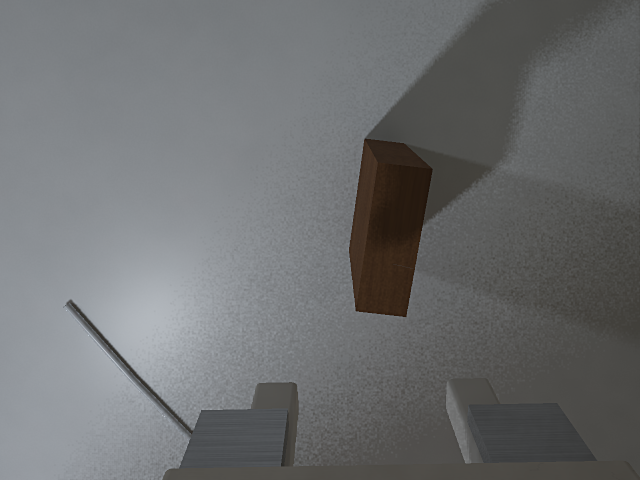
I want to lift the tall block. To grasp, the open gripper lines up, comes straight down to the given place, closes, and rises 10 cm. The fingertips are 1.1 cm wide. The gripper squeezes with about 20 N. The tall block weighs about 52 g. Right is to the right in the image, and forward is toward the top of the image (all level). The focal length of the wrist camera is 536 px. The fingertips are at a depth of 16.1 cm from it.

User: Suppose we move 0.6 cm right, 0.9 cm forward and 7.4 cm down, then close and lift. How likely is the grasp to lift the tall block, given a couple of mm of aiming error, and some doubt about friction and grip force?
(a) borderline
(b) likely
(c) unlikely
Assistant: b
